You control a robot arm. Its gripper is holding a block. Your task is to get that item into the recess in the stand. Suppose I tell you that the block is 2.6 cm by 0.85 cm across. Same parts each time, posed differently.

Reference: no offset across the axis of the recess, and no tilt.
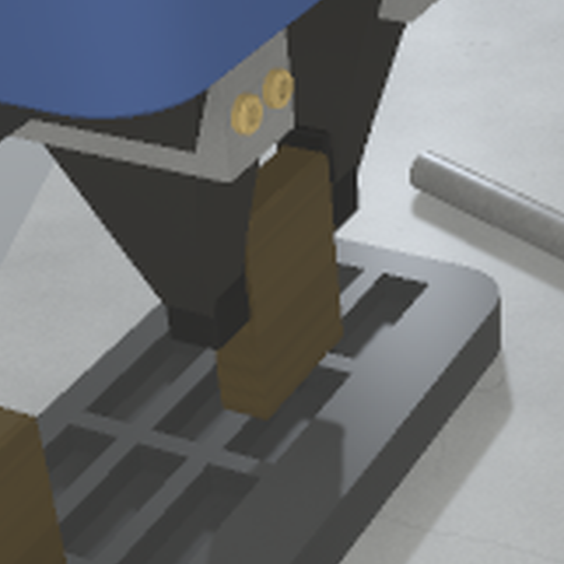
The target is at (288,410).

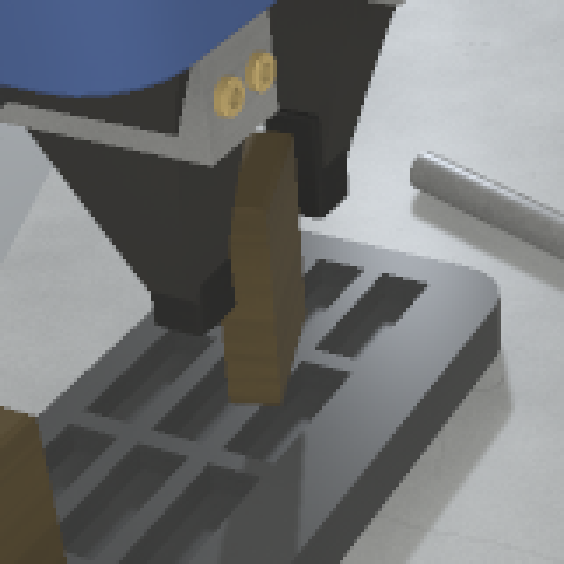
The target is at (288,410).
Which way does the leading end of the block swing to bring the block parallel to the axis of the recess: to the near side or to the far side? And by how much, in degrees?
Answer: Near side, 0.3°
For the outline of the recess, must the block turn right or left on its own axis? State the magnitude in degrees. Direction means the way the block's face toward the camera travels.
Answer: Left, 20.4°

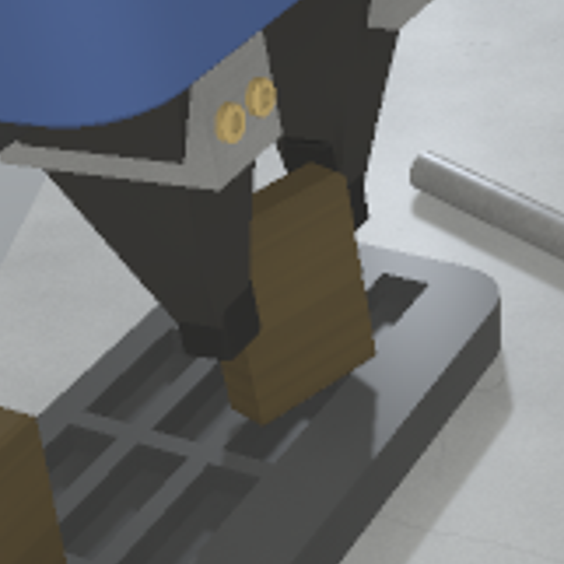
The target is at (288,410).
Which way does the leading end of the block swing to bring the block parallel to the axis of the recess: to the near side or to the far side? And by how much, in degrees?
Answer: Far side, 2.5°
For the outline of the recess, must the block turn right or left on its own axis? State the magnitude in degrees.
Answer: Right, 20.1°

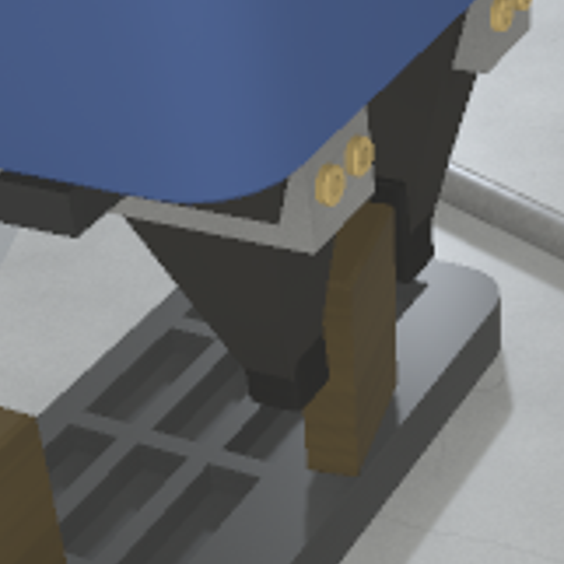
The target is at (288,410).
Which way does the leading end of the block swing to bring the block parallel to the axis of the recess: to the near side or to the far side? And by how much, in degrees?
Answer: Far side, 0.2°
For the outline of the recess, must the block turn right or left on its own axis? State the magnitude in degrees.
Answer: Left, 12.7°
